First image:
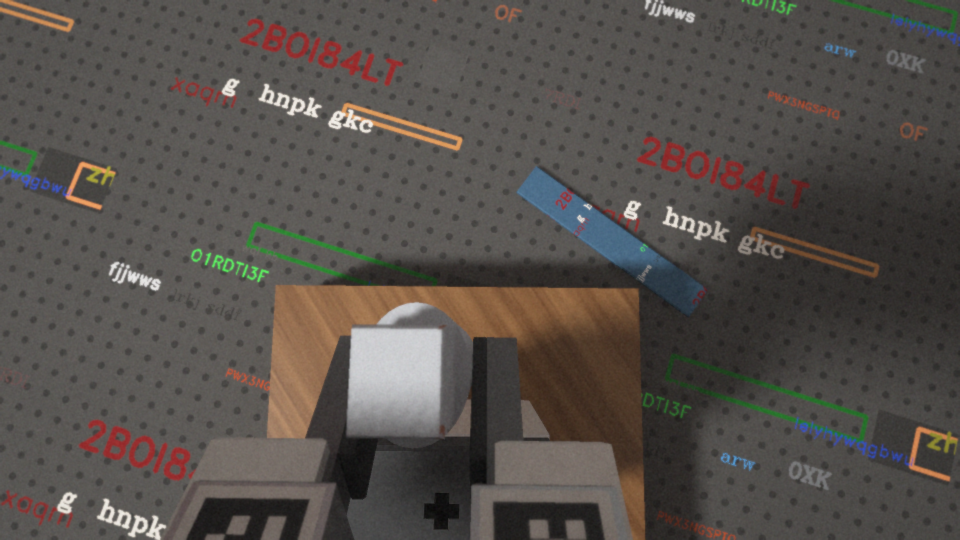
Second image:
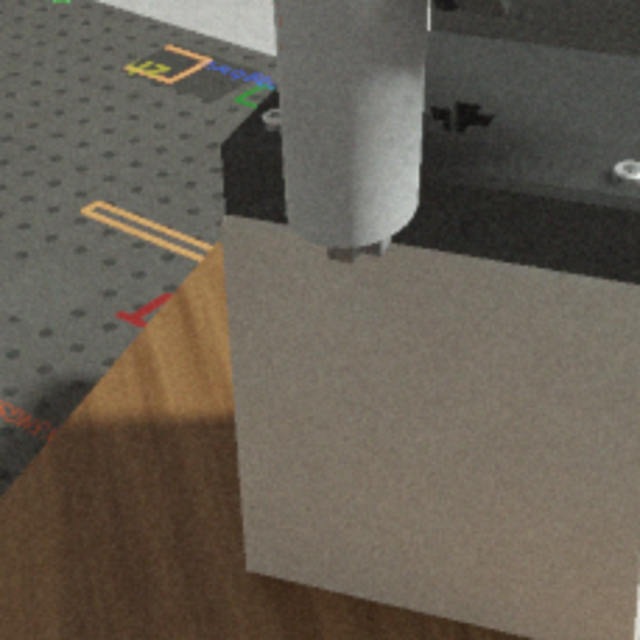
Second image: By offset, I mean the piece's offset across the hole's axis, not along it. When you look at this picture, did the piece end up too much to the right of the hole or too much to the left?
left
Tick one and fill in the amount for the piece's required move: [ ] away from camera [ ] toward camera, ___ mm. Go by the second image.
Away from camera, 32.4 mm
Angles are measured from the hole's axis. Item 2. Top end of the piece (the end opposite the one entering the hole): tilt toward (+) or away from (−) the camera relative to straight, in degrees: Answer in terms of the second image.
2°
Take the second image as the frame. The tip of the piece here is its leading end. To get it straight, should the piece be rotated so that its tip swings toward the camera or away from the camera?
Toward the camera
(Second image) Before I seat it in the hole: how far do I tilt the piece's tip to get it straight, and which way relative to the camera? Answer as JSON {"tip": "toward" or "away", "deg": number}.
{"tip": "toward", "deg": 2}
